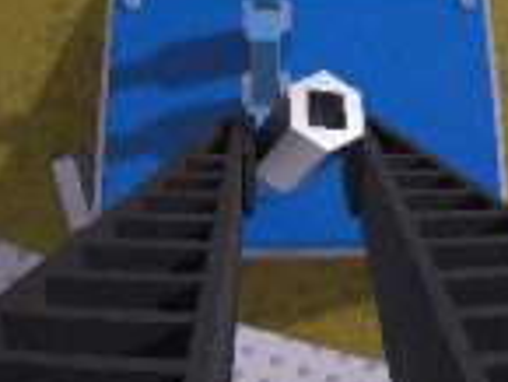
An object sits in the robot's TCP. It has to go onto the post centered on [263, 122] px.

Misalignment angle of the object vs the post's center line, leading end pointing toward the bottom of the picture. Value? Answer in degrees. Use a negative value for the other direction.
8
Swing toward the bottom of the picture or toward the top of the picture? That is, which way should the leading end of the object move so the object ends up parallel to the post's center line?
up
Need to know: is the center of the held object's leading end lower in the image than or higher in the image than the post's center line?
lower
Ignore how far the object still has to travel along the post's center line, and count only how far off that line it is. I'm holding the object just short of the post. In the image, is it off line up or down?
down
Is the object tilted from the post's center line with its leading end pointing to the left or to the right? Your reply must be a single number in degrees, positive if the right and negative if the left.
-18
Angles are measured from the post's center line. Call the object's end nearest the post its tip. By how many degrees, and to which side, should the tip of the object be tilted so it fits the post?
18° to the right
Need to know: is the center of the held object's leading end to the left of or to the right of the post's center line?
right
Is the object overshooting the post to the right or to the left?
right
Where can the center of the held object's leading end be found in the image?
[284, 157]
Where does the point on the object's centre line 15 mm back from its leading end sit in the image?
[311, 126]
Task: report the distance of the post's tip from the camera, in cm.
15.0 cm
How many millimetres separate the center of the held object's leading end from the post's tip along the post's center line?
Unclear from this far: about 0 to 14 mm. A closer look would settle it.
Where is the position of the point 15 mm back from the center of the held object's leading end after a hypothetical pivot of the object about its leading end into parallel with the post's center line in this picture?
[284, 137]
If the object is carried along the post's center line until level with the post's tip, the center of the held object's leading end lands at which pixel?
[284, 160]
